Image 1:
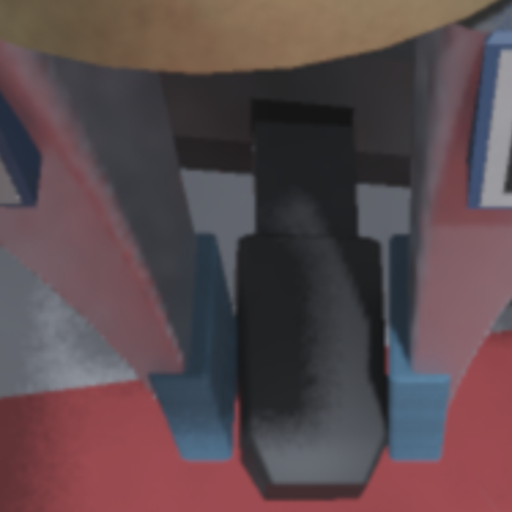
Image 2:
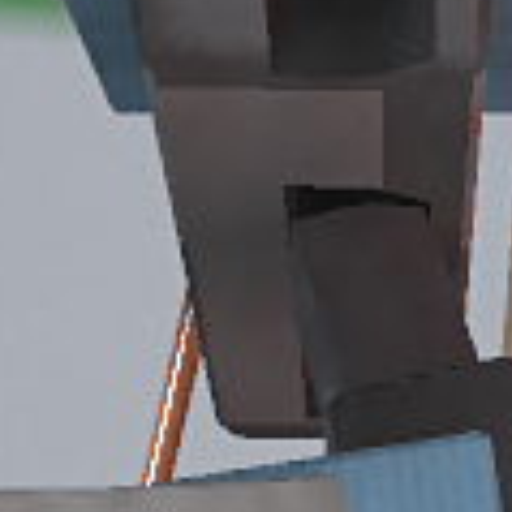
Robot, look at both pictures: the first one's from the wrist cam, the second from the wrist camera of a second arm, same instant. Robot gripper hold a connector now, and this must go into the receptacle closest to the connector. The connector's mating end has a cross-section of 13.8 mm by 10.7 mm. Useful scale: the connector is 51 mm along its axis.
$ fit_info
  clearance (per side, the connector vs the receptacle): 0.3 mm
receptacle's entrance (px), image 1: (301,135)
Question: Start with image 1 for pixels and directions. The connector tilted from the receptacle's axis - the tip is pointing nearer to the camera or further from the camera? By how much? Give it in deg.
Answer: 16.6 deg nearer
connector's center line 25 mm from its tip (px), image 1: (307,310)
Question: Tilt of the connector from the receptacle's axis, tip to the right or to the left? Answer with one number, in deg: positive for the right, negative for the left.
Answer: -3.9
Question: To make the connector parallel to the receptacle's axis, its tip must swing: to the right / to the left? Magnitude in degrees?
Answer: 3.9 deg right
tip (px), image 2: (356,255)
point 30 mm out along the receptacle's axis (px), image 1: (295,300)
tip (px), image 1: (301,144)
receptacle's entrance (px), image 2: (358,234)
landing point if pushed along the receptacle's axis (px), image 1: (301,134)
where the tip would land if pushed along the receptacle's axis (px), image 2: (356,234)
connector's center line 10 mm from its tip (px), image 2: (390,358)
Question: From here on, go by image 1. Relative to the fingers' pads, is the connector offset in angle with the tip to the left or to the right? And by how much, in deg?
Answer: 3.0 deg left
